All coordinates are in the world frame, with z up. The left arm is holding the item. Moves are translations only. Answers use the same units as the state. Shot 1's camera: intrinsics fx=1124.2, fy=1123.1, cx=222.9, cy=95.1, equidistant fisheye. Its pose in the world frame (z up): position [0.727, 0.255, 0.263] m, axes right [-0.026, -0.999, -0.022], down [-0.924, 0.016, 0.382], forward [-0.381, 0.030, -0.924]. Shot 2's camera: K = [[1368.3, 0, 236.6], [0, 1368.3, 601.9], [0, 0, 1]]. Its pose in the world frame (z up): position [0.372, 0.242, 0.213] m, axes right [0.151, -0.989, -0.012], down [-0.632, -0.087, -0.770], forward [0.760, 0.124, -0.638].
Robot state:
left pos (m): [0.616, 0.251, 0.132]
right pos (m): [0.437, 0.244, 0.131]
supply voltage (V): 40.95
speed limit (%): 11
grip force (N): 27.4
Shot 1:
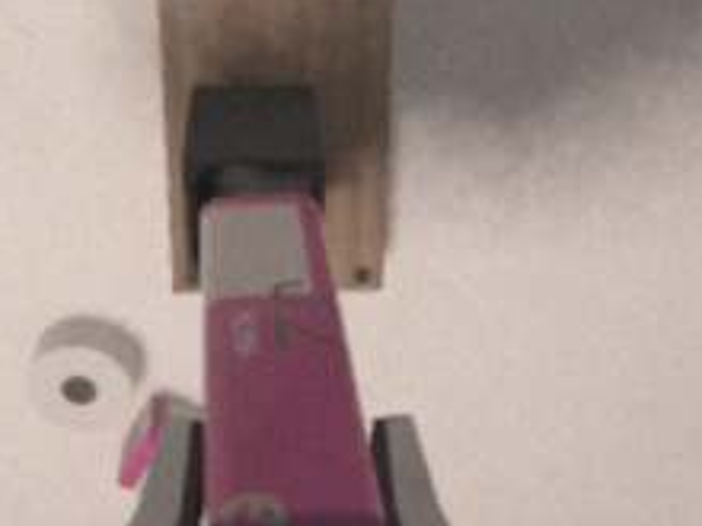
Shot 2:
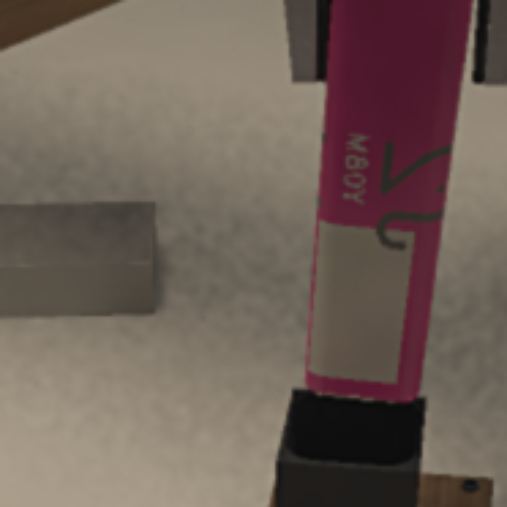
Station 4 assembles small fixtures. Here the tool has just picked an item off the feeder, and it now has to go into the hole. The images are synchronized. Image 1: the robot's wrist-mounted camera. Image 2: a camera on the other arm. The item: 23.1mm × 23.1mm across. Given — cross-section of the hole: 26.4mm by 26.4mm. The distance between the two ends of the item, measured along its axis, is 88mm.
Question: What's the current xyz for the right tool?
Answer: [0.437, 0.244, 0.131]
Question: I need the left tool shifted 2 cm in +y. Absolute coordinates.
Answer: [0.616, 0.271, 0.132]
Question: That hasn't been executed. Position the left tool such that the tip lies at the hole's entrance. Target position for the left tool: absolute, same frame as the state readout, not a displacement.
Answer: [0.614, 0.252, 0.119]
